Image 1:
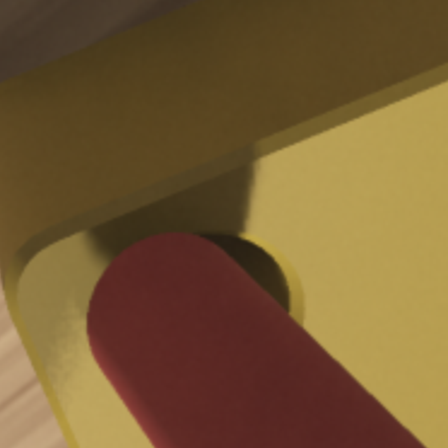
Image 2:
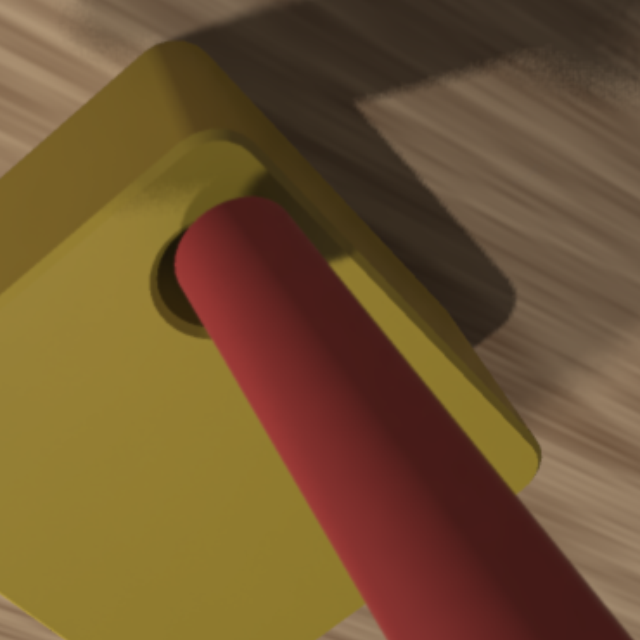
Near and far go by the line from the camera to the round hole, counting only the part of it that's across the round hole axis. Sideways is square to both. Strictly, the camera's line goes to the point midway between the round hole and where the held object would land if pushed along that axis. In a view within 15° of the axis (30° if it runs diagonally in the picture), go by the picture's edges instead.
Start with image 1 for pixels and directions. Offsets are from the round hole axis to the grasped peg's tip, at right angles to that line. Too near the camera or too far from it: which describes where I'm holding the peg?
Too near the camera.

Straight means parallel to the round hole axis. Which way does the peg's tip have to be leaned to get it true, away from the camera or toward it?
Toward

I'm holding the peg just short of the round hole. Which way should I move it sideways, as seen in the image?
Right.

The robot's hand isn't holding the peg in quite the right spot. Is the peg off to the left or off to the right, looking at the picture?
It's off to the left.

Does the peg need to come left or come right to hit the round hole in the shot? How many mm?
Right, 3.5 mm

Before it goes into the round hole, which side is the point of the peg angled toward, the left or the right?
It's angled toward the left.

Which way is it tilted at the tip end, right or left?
left

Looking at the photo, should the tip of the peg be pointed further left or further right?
It should be pointed further right.
